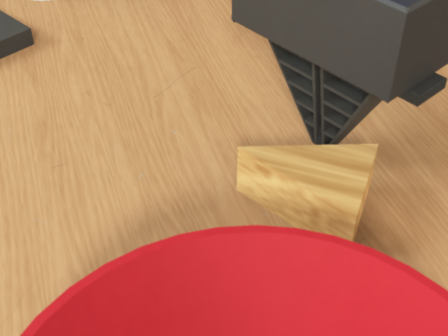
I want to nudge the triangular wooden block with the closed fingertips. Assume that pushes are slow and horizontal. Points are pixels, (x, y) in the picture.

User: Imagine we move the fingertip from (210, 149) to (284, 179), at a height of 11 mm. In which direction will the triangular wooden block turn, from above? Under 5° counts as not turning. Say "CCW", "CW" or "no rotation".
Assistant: CCW
